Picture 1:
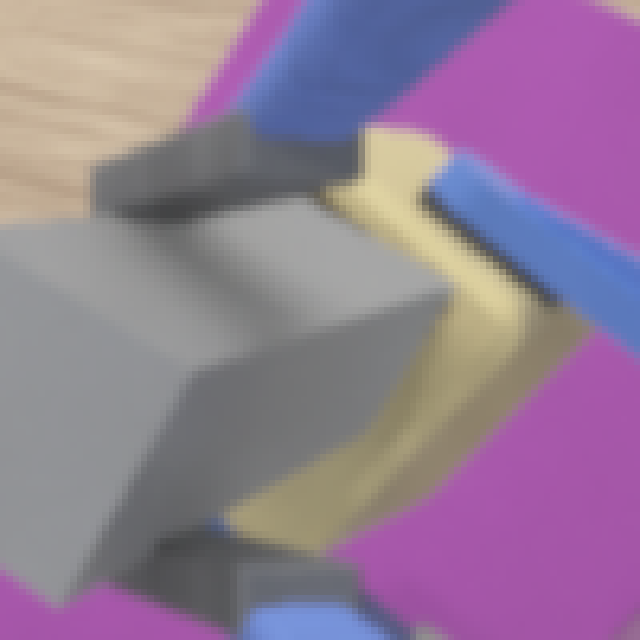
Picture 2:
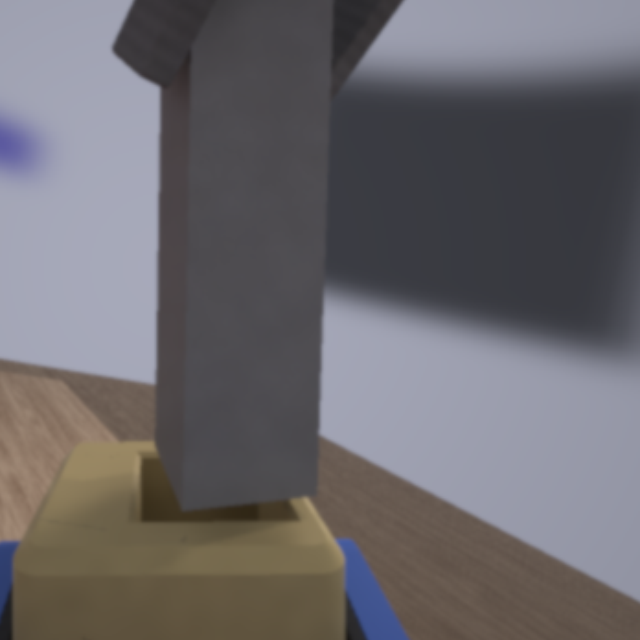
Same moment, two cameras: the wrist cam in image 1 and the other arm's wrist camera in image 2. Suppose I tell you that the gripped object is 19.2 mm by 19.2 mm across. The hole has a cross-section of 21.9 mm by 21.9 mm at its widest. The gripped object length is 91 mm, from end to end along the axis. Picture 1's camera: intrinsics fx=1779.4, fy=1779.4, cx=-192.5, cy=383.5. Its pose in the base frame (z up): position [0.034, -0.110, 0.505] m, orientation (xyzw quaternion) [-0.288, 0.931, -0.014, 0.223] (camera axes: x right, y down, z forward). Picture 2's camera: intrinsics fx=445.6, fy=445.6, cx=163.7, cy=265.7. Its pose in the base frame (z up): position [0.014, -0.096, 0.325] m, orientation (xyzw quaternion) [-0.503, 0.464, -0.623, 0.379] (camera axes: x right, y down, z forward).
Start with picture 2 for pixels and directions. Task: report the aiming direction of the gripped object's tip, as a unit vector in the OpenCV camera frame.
[-0.02, 1.00, 0.04]
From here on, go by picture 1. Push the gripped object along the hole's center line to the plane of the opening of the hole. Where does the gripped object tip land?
(345, 313)
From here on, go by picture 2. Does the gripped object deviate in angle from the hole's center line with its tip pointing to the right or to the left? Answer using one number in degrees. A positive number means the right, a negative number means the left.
-1
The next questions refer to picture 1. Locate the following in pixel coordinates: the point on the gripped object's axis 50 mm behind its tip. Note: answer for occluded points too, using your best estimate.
(195, 358)
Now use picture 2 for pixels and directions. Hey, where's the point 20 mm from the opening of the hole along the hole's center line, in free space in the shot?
(205, 357)
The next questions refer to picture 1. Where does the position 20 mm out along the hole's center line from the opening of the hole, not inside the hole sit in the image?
(247, 324)
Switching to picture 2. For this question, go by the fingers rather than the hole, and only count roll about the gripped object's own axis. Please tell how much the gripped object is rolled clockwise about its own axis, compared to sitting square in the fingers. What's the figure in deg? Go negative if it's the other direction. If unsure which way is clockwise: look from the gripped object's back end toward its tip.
+31
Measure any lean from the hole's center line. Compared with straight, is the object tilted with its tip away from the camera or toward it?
It's tilted with its tip away from the camera.
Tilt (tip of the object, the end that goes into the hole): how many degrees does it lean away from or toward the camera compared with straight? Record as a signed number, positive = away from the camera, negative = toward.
3°
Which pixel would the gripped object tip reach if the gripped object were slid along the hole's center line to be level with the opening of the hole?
(227, 490)
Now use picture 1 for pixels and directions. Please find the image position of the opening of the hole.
(307, 314)
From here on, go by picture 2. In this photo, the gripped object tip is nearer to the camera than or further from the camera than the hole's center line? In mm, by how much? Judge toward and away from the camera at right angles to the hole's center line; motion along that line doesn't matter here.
nearer, 2.8 mm
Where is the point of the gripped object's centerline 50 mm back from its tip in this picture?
(234, 141)
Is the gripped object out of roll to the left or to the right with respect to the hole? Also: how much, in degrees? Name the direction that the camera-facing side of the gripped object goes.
right, 12°
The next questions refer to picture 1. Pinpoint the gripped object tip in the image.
(336, 315)
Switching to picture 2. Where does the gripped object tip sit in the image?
(227, 468)
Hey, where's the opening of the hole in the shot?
(205, 480)
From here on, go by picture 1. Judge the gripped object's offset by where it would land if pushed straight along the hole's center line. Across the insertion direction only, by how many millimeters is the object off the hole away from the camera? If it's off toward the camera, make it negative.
-4.4 mm
